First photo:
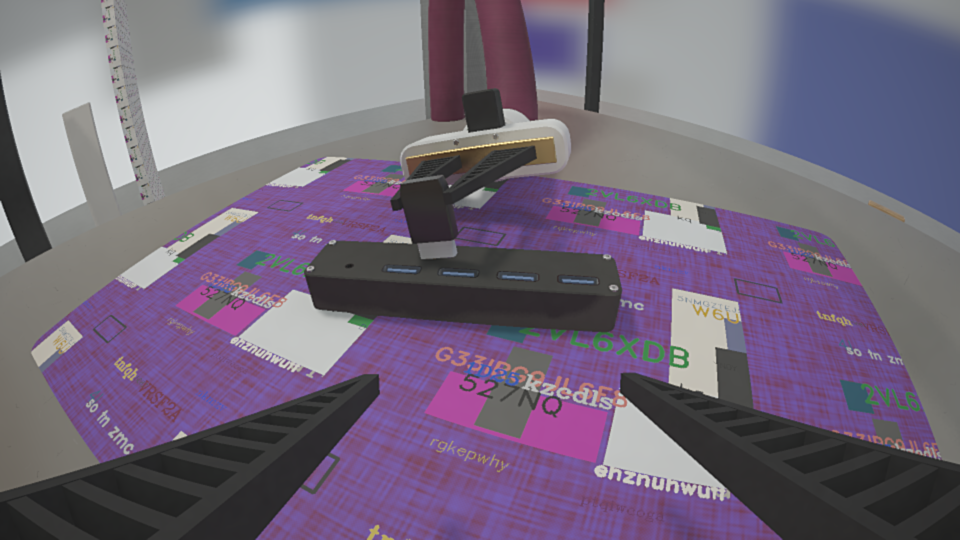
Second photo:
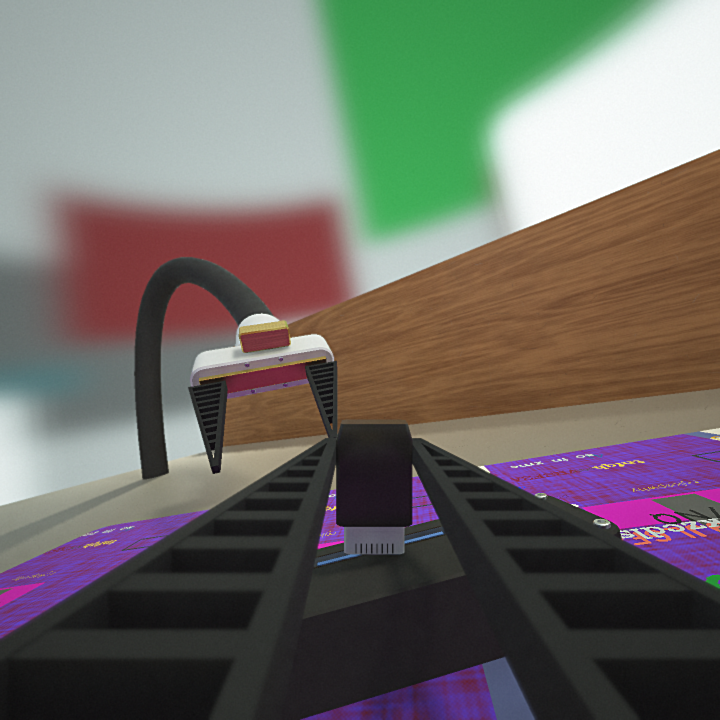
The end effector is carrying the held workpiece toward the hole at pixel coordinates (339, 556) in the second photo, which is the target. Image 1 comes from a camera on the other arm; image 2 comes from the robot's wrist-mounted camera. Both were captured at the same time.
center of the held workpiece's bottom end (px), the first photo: (439, 255)
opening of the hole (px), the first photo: (458, 272)
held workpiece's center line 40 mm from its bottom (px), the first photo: (424, 192)
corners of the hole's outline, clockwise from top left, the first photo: (440, 268), (478, 270), (476, 277), (437, 274)
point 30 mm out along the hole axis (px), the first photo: (455, 226)
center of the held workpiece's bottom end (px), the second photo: (373, 549)
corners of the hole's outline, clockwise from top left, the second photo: (311, 559), (366, 545), (368, 553), (310, 568)
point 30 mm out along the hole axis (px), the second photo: (325, 480)
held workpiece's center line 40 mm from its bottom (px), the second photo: (373, 442)
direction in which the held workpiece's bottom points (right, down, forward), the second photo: [0.00, 1.00, 0.00]
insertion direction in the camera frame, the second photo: [0.19, 0.98, -0.10]
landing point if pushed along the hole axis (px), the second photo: (376, 560)
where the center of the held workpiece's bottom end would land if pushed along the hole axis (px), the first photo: (439, 261)
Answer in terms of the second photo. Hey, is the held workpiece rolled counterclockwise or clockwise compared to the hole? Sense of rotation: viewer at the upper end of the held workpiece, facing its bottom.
clockwise
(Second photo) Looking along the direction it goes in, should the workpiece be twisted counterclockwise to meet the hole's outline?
Yes.
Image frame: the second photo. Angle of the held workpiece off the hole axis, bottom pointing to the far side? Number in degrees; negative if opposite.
7
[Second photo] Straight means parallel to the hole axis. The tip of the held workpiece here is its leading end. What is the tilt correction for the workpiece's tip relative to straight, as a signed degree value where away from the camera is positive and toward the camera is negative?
-7°
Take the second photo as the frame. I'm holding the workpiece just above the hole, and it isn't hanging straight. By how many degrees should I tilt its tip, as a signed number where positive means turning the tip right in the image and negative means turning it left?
10°
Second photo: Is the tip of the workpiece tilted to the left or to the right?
The tip is tilted to the left.
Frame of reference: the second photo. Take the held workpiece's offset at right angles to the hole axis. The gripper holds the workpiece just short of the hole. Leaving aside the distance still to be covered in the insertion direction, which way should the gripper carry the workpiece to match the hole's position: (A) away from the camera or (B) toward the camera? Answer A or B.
A
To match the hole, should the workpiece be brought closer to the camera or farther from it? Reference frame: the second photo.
Farther
